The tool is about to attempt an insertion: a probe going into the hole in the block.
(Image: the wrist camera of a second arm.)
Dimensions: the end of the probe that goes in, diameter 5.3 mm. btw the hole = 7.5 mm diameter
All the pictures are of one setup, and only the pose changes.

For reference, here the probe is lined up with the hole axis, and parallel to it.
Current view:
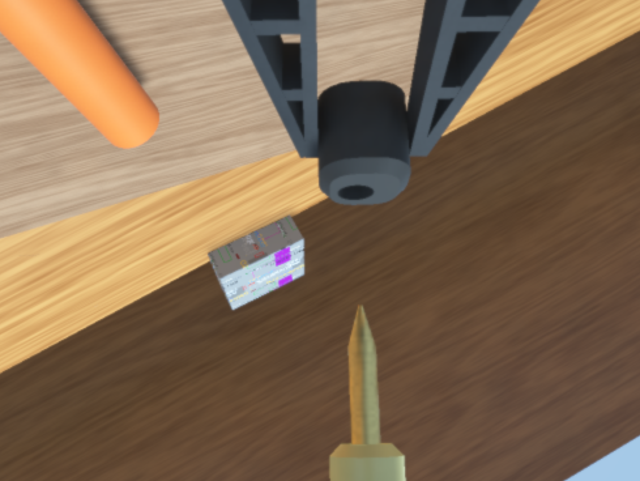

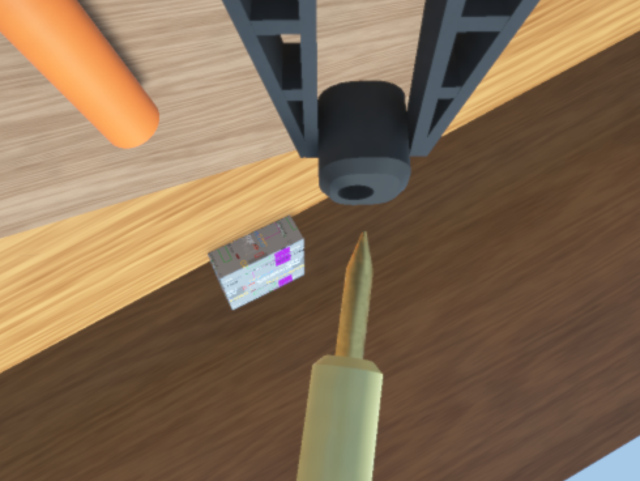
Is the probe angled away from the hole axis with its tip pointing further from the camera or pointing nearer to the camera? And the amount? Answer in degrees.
1° nearer
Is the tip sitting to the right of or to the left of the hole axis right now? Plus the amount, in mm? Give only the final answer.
1.4 mm right
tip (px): (364, 231)

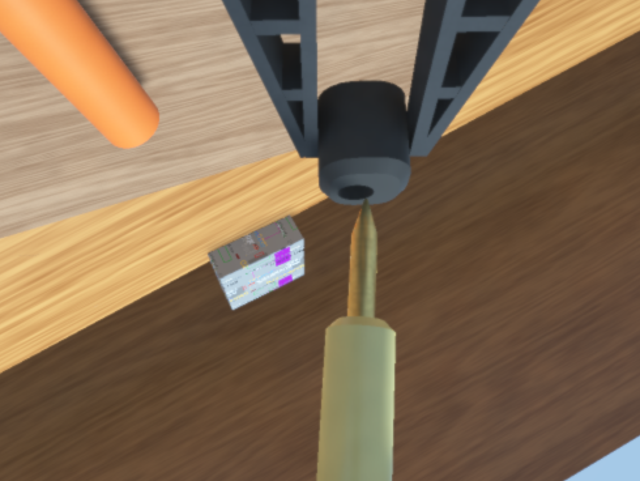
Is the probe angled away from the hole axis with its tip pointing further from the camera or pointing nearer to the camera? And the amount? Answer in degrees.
1° further
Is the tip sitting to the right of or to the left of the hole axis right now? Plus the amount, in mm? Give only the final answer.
2.1 mm right
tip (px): (366, 199)

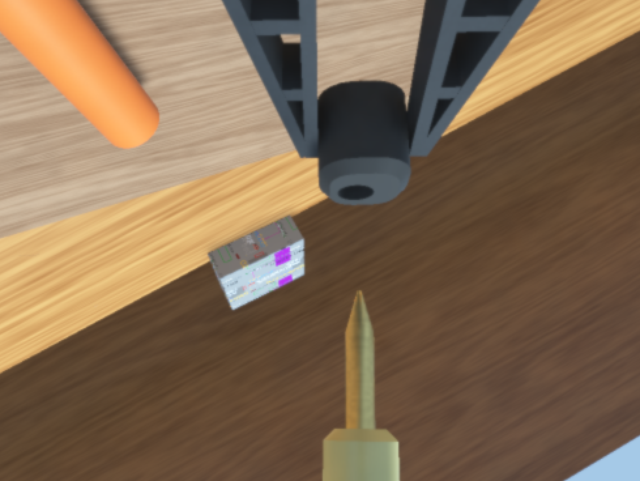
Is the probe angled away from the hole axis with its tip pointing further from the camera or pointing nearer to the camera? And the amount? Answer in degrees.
1° further
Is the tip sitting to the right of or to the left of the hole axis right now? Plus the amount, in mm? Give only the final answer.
0.1 mm left
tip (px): (359, 290)

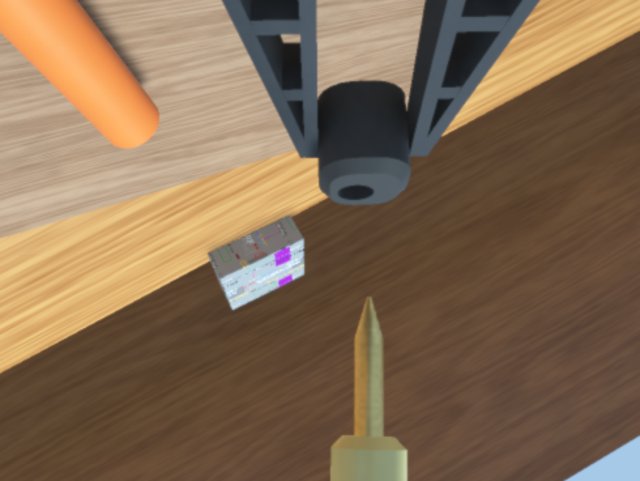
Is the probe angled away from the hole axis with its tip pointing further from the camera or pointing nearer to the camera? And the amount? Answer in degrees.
0°
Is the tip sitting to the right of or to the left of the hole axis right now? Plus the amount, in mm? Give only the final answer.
1.8 mm right
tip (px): (369, 296)

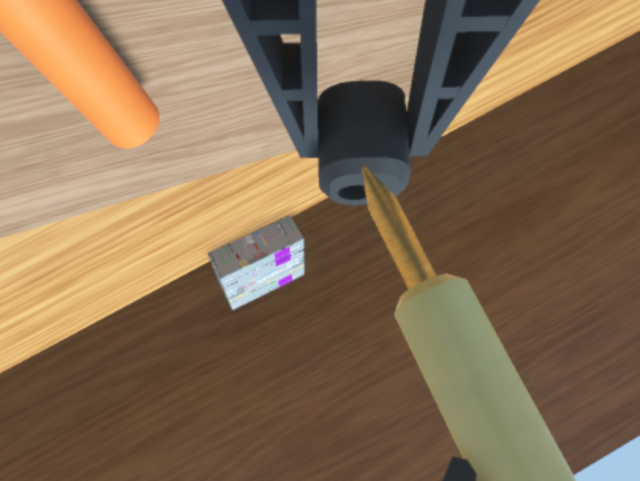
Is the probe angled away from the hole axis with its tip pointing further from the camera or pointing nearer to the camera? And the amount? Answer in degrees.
4° further
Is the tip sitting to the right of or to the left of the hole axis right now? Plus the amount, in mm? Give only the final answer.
1.7 mm right
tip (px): (363, 167)

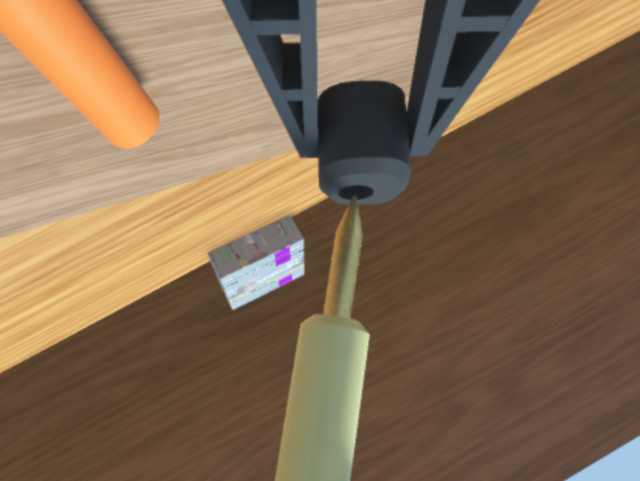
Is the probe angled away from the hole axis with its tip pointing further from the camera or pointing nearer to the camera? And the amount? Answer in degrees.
1° nearer
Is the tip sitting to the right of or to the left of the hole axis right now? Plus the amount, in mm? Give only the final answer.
0.2 mm left
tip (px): (354, 196)

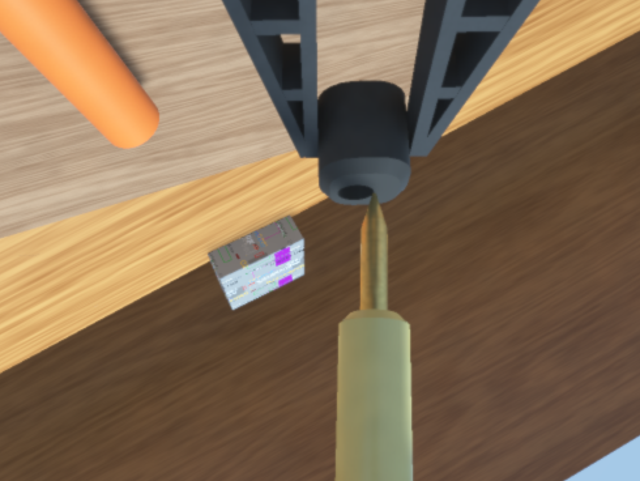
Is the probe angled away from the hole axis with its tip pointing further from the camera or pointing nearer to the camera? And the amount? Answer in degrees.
2° further
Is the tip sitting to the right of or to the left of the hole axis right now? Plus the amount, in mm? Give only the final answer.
3.8 mm right
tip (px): (374, 193)
